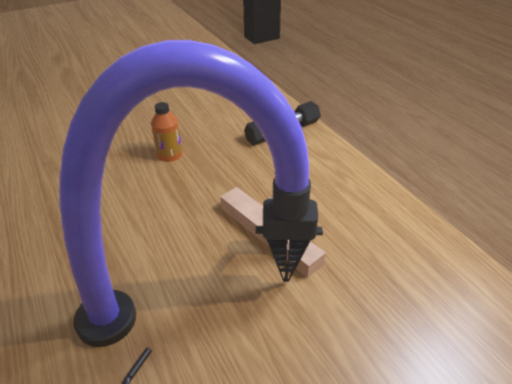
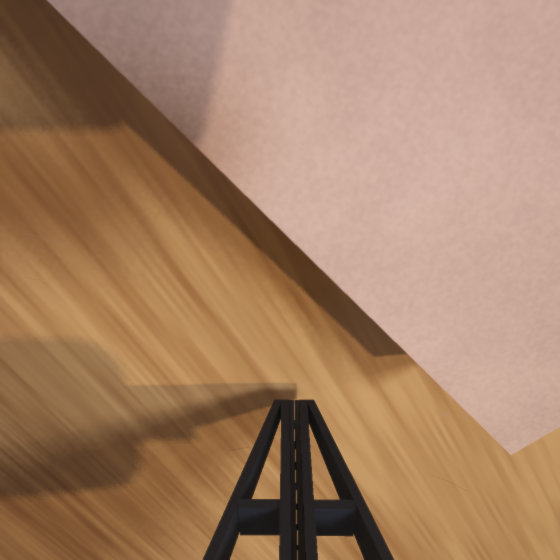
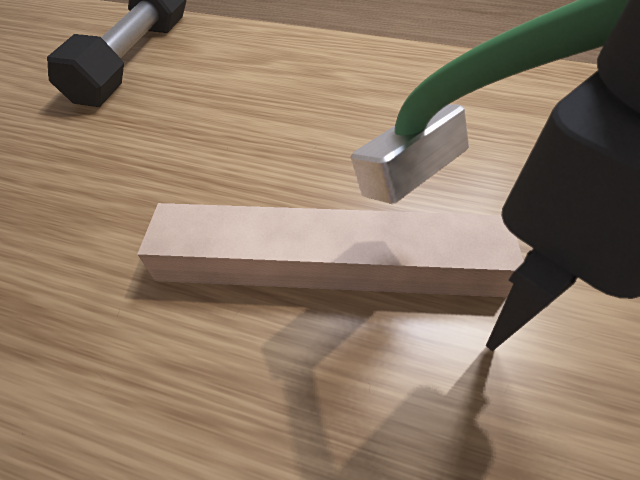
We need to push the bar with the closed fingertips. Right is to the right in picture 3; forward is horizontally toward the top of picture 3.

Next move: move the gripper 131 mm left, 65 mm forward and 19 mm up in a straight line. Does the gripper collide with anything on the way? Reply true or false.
true
